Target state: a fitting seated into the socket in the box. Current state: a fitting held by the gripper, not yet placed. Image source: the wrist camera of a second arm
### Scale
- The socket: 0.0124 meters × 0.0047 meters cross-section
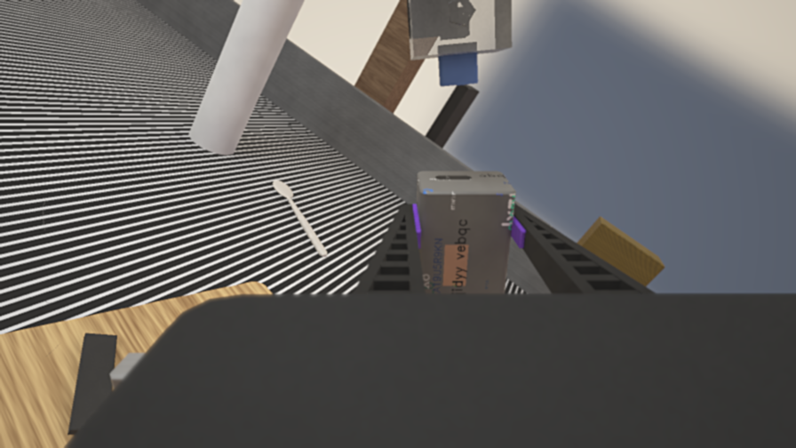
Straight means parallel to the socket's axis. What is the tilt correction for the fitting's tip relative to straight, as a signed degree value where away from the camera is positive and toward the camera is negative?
+6°
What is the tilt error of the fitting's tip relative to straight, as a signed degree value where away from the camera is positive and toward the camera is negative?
-6°
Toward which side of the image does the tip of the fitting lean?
Right
